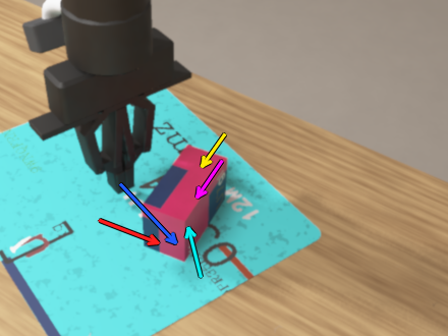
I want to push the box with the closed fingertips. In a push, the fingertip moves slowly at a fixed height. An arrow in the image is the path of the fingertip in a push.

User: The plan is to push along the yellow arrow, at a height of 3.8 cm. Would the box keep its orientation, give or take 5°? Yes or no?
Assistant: Yes
